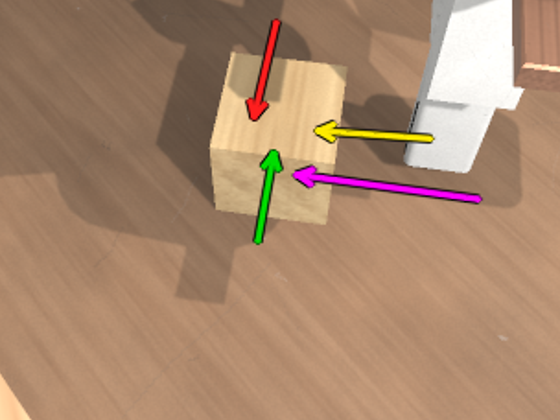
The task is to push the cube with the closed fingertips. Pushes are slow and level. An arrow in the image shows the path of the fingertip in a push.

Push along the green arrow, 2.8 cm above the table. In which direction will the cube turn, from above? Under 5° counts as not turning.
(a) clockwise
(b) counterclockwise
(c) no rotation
c
